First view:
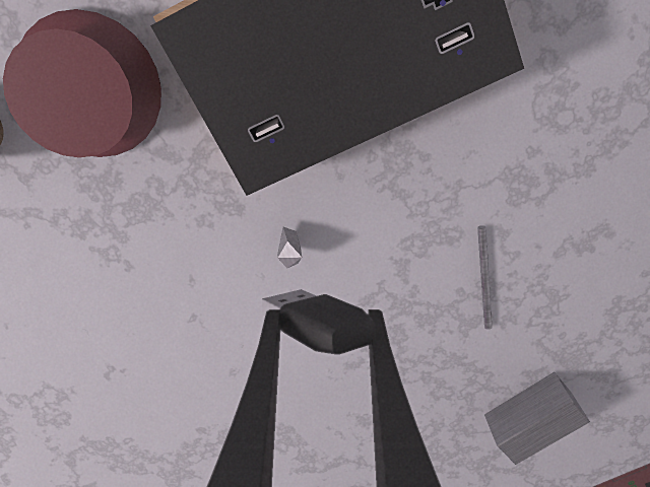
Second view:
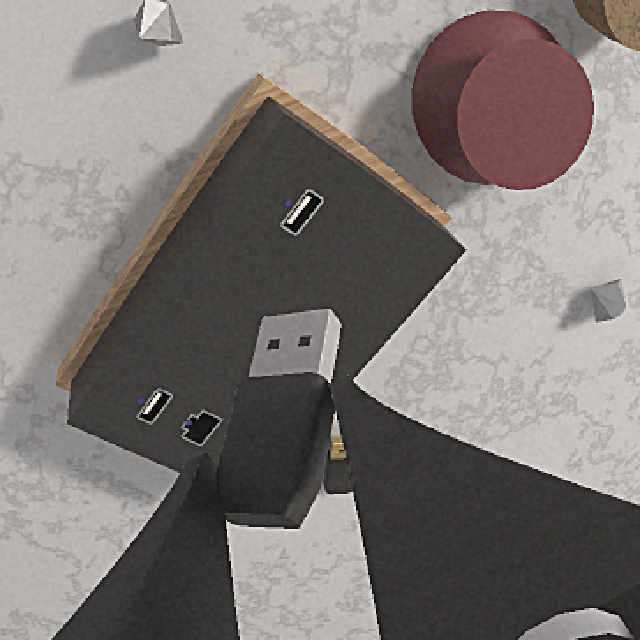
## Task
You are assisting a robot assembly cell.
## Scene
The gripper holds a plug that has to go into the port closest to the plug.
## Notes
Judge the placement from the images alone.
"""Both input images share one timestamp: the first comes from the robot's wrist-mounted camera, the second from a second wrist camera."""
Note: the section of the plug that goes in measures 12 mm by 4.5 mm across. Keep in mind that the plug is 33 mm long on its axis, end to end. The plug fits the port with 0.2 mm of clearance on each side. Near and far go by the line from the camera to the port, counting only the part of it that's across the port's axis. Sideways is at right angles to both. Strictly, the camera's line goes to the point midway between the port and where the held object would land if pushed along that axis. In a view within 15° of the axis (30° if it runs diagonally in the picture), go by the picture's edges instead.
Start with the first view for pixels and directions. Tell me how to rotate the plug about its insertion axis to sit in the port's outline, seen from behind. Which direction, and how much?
Counterclockwise, 25 degrees

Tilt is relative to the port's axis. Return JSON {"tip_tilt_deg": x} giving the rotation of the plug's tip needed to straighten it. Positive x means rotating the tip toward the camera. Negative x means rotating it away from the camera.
{"tip_tilt_deg": 22}

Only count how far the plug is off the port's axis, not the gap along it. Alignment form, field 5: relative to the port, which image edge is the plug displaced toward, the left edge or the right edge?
Right edge

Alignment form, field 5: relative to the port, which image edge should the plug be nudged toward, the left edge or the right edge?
Left edge

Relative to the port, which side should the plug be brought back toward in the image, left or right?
Left

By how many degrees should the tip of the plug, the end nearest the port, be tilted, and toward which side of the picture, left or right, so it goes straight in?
27° to the right

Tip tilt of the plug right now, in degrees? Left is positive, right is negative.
+27°

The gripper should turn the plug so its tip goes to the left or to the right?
So the tip goes to the right.

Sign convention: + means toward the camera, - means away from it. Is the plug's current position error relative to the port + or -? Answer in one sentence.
The error is -.
